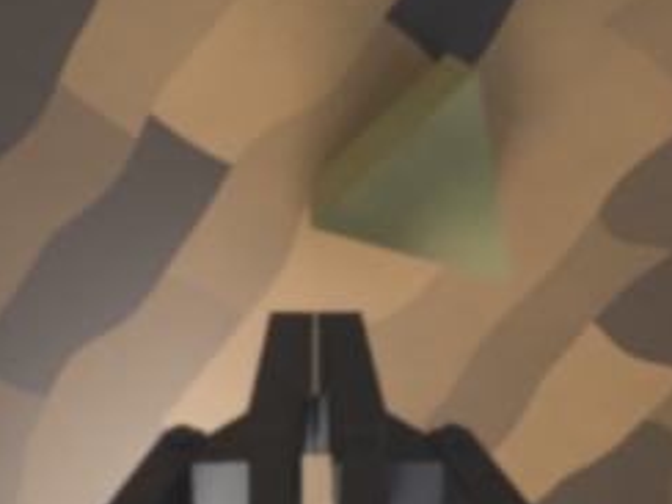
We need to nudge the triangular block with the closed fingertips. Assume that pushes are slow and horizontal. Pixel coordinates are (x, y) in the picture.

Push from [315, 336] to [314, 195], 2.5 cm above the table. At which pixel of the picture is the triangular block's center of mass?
[421, 175]

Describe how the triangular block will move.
It slides, and turns clockwise by about 30° (seen from above).
